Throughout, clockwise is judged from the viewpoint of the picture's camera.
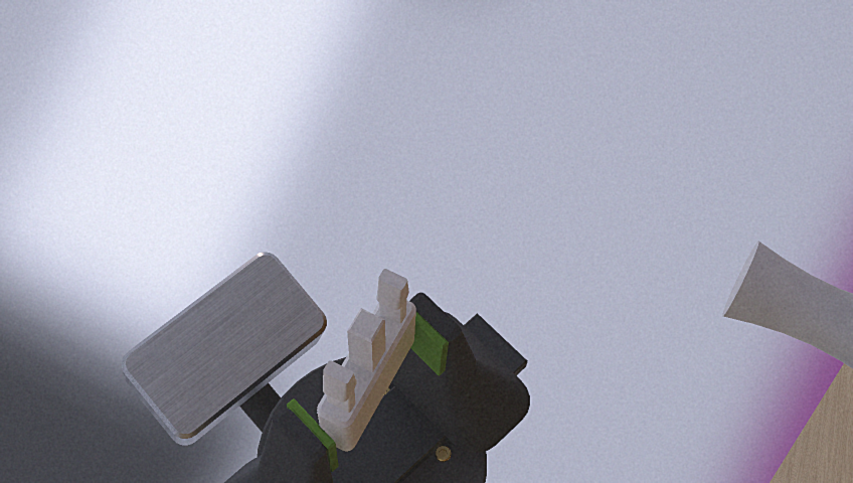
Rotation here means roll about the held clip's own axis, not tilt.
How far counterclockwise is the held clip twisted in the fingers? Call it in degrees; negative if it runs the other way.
19

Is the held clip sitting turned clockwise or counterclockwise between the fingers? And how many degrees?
counterclockwise, 19°
